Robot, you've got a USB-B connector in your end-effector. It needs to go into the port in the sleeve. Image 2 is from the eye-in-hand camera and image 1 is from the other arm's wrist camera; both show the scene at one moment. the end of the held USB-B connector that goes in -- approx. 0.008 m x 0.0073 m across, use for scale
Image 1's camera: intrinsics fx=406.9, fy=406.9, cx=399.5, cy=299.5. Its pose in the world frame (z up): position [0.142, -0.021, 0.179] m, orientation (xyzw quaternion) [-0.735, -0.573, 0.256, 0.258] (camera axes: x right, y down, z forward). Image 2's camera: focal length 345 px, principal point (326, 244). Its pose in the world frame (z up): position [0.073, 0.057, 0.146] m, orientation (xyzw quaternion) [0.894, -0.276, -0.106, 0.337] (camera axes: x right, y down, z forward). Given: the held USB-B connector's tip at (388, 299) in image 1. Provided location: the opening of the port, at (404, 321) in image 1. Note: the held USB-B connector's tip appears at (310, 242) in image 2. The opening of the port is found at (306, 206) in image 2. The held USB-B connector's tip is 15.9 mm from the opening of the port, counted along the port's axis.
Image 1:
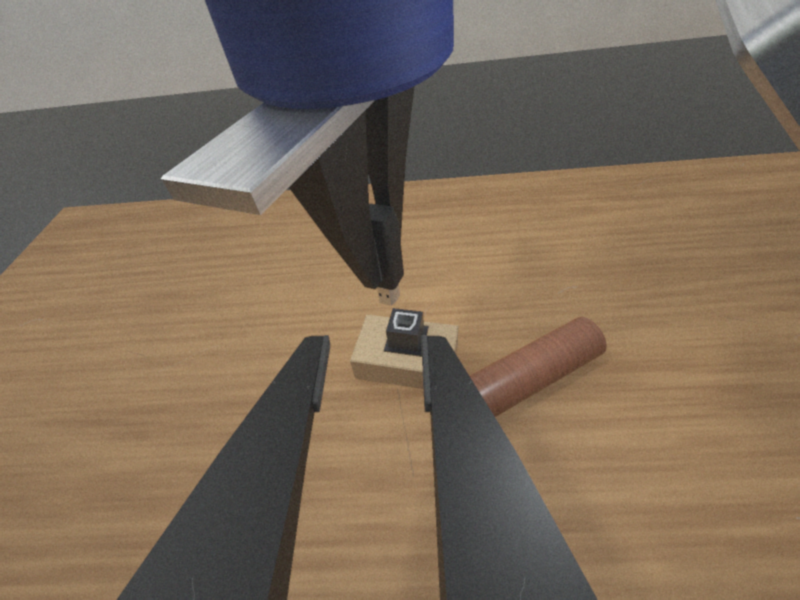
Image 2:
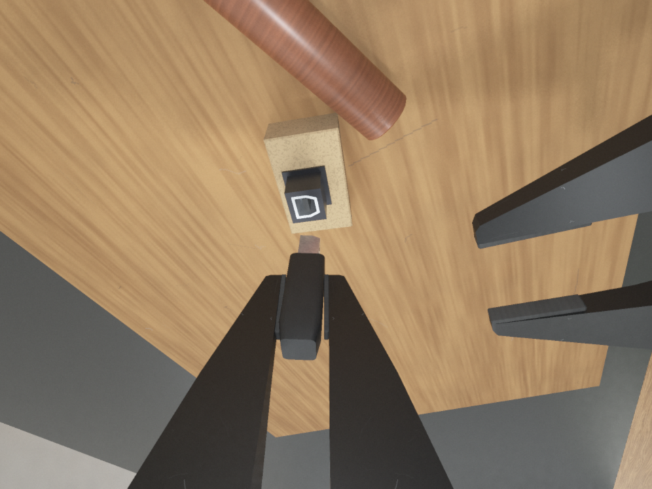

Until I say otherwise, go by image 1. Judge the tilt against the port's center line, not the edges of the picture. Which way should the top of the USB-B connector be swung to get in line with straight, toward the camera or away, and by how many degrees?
Toward the camera, 3°
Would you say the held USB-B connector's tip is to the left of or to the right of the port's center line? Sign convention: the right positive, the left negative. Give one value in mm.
-5.9
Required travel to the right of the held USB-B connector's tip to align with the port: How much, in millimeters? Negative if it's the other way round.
5.9
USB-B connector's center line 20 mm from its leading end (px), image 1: (383, 264)
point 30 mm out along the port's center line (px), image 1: (399, 275)
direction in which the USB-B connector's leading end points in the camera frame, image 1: [0.09, 0.70, 0.71]
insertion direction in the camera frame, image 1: [0.08, 0.67, 0.74]
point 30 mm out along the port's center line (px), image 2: (301, 258)
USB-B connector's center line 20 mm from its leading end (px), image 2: (306, 282)
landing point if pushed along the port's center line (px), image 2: (312, 217)
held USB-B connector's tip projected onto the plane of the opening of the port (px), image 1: (392, 321)
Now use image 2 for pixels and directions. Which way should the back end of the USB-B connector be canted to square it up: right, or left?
It should be canted right.
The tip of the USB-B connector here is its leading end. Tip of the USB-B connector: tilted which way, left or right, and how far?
2° to the right
